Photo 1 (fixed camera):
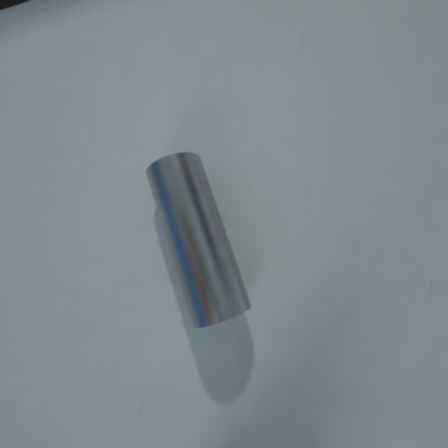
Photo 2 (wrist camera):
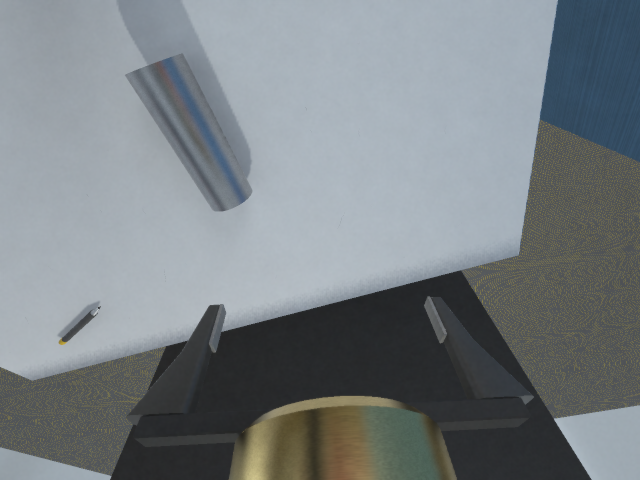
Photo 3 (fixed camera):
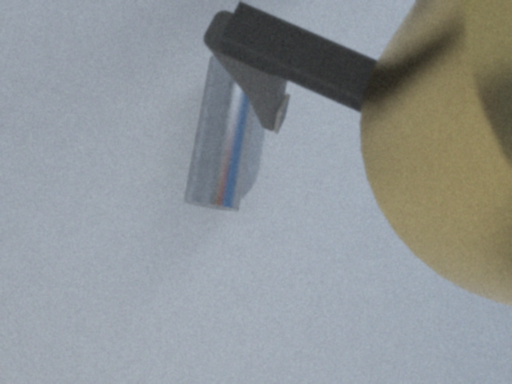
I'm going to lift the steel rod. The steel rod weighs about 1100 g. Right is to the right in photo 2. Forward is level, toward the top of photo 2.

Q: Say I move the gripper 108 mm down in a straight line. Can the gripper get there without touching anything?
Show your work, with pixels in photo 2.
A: Path of the gripper's tip: (326, 304) to (317, 188)
Height above the table: 166 mm to 58 mm
Nothing is in the way.
Answer: Yes.
